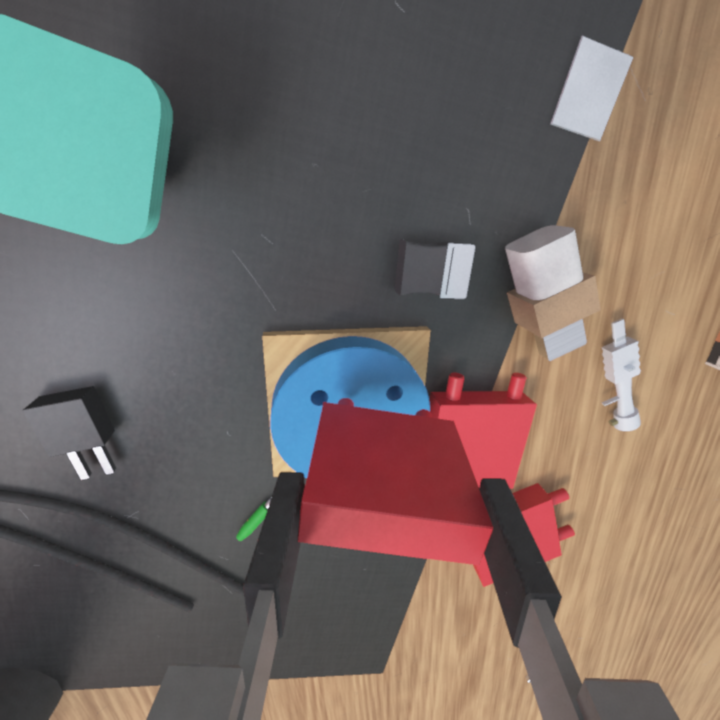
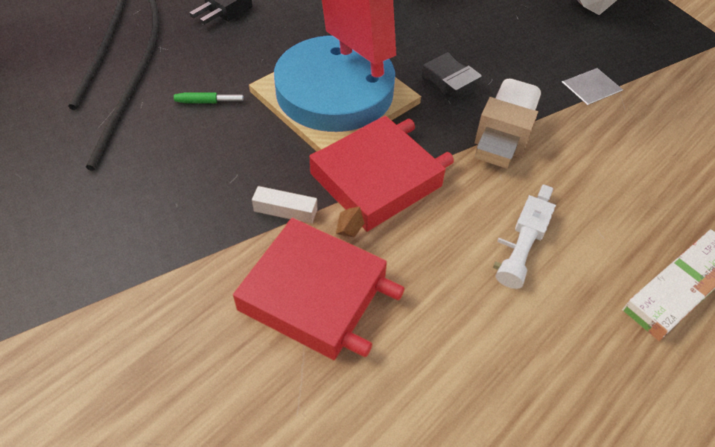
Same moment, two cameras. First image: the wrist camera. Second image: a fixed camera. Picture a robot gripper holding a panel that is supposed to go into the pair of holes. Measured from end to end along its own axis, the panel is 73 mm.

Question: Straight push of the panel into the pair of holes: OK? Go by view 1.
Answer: No. Swing the panel's rear end 10° to the right and 4° further from the camera, pivoting on its tip. Roll it 8° anticlockwise, as seen from its rear end. Move the panel 9 mm to the left and 7 mm nearer to the camera. Then push it straight in.
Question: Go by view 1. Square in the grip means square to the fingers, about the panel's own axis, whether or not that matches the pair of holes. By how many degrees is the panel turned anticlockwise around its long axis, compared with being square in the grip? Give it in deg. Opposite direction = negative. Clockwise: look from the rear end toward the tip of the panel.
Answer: -8
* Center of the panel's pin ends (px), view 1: (384, 410)
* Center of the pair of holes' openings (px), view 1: (357, 395)
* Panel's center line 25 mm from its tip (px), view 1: (386, 441)
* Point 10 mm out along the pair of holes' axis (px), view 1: (361, 405)
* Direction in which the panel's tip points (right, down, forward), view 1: [0.02, -0.39, 0.92]
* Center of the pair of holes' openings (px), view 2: (354, 64)
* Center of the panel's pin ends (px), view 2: (361, 63)
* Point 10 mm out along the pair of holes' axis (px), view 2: (354, 52)
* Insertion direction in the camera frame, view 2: [-0.02, 0.60, 0.80]
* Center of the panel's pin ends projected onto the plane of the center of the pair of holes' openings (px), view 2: (361, 75)
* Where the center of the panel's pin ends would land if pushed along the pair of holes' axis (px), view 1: (380, 400)
